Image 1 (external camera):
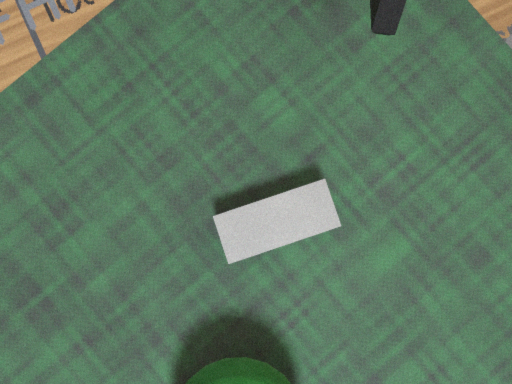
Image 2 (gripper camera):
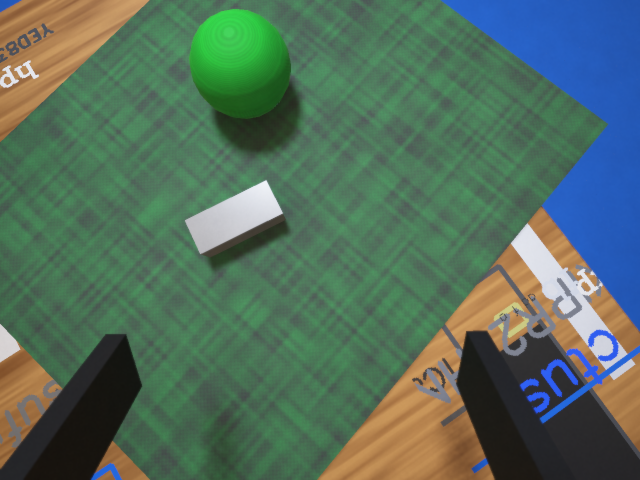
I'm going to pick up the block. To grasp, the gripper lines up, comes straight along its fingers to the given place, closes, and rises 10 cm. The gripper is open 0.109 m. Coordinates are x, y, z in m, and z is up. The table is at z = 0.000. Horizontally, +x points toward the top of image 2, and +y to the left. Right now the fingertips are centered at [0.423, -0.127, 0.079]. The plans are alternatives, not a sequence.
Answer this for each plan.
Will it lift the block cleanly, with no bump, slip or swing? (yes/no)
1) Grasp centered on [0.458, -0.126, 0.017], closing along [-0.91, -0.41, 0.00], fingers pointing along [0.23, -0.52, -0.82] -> no
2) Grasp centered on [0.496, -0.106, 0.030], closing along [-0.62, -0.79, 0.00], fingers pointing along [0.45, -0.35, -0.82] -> no
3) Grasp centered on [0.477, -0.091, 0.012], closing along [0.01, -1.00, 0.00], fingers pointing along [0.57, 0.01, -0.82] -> no
